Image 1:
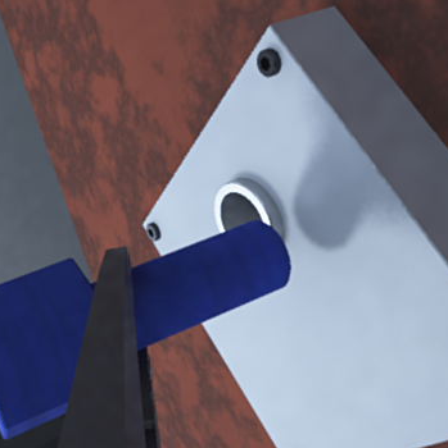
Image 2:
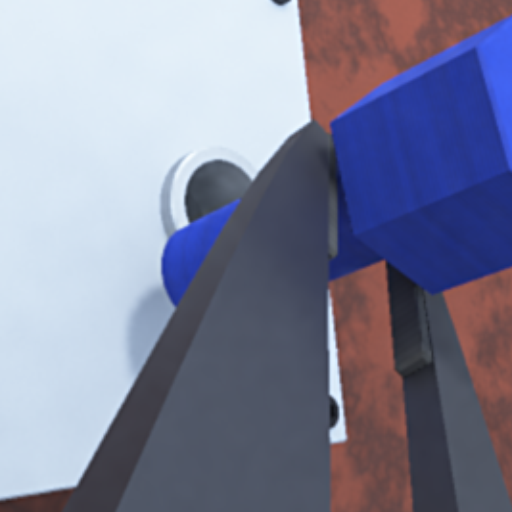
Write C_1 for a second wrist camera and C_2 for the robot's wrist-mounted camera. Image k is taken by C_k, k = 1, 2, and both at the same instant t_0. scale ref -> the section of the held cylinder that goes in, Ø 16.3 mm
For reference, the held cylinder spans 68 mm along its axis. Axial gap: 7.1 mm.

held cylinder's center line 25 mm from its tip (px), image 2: (308, 228)
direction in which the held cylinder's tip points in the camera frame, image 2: [-0.72, 0.40, 0.57]
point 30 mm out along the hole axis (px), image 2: (341, 166)
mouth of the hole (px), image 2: (224, 206)

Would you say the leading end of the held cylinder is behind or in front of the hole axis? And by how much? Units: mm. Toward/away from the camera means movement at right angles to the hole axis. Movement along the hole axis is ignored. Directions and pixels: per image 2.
14.9 mm in front

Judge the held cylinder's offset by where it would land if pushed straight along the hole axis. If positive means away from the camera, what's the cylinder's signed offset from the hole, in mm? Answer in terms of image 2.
-14.9 mm
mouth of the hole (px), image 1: (242, 224)

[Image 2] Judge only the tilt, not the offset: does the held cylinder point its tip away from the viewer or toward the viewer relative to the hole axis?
toward

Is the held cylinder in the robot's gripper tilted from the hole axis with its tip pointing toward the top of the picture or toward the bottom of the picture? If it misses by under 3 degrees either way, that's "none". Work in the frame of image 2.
down

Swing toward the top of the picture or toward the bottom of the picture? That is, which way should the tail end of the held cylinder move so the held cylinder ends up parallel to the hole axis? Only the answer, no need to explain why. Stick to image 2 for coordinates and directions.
down
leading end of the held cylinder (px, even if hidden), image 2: (198, 277)
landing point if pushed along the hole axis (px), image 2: (172, 284)
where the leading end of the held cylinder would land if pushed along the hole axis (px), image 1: (294, 241)
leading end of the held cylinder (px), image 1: (271, 252)
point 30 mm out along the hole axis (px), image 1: (143, 268)
